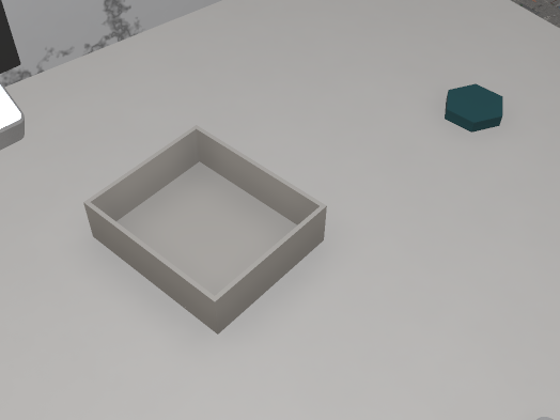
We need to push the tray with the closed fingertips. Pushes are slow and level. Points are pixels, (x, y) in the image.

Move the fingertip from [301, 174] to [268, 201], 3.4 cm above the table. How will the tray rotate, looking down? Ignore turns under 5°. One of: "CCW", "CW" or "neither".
CW

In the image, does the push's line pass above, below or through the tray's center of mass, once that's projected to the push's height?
Below it

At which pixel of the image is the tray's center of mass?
[206, 227]

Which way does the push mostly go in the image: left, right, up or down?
left
